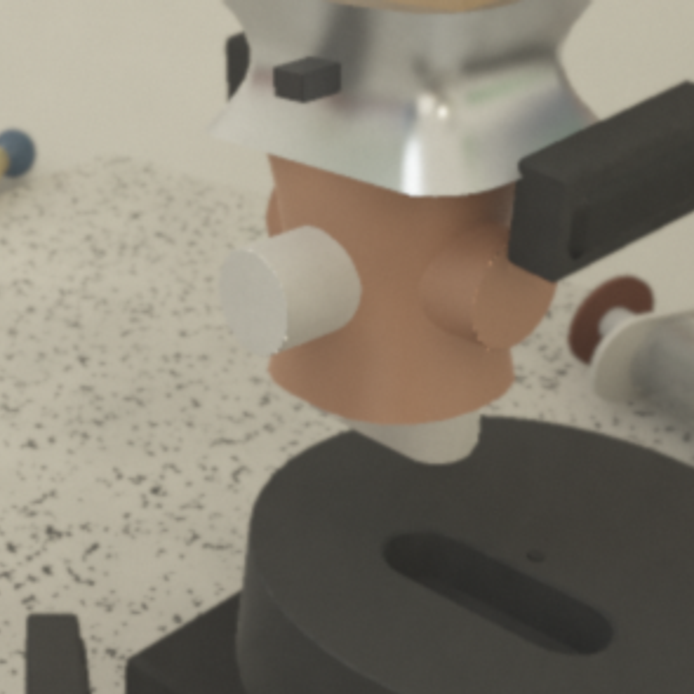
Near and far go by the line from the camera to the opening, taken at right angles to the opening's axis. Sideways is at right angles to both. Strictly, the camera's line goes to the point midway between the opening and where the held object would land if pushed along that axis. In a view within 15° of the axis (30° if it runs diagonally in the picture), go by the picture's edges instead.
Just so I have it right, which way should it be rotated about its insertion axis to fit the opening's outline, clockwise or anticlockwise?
Anticlockwise
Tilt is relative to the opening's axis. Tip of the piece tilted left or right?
Right
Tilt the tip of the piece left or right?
Left
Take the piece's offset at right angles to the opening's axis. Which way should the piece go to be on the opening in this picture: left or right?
right
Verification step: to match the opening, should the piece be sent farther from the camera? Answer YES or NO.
NO
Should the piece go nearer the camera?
Yes
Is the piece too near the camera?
No
